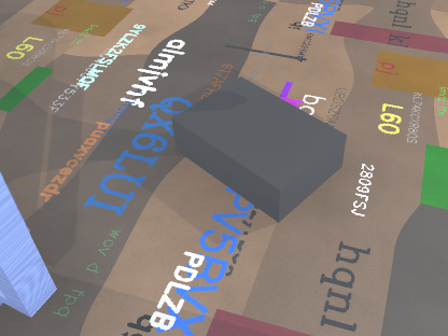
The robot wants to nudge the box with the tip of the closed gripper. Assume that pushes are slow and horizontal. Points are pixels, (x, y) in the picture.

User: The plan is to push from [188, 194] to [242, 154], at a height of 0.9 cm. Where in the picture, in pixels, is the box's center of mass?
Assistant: [258, 142]

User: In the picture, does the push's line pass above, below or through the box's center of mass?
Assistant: Through it

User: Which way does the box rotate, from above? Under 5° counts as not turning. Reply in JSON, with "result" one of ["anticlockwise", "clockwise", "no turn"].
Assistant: {"result": "no turn"}
